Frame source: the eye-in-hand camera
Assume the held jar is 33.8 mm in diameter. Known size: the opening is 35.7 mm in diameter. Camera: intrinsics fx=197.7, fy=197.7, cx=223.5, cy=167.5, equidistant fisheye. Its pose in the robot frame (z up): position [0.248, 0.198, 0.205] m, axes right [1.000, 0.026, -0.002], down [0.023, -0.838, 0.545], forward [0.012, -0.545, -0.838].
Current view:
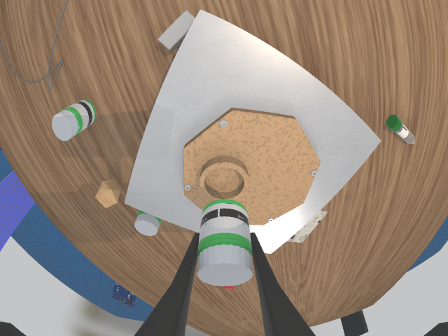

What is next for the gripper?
It's lined up and straight, so guide it straight in.
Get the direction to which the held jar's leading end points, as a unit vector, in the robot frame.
[0.00, 0.00, -1.00]
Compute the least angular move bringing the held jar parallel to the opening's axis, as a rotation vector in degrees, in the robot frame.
[0, 0, 0]
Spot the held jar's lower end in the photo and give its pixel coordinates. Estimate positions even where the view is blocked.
(224,214)
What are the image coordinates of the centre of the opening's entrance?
(224,184)
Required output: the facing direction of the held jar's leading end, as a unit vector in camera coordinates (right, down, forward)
[0.00, -0.54, 0.84]
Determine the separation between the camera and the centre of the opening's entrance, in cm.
17.6 cm
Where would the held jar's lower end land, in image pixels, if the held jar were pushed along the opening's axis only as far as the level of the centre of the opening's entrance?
(224,183)
